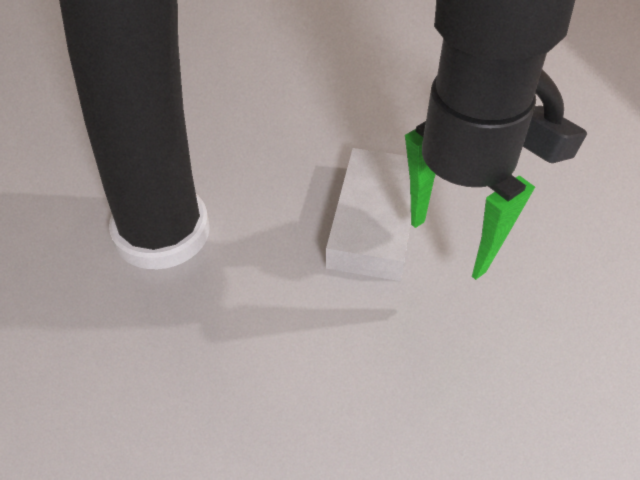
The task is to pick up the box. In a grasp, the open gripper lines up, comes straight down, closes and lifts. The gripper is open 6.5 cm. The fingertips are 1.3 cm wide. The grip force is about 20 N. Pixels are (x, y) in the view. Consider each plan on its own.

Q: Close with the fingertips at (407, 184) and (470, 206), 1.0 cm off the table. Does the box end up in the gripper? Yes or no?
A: No

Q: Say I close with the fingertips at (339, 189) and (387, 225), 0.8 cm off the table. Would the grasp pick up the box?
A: No
